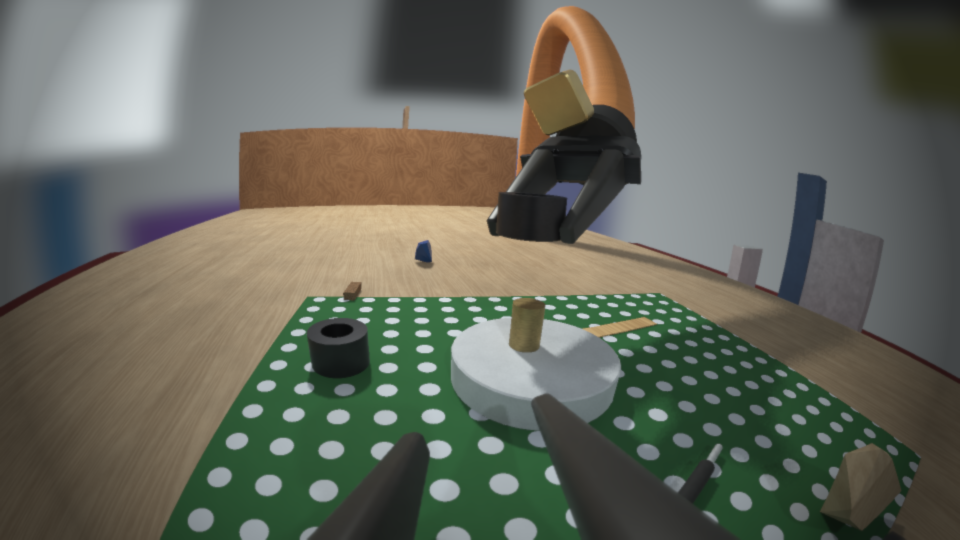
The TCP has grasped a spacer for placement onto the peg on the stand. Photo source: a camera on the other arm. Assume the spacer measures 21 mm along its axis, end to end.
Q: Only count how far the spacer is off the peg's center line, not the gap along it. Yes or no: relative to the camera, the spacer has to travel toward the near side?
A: Yes
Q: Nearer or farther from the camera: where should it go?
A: nearer
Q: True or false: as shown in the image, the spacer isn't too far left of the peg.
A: False
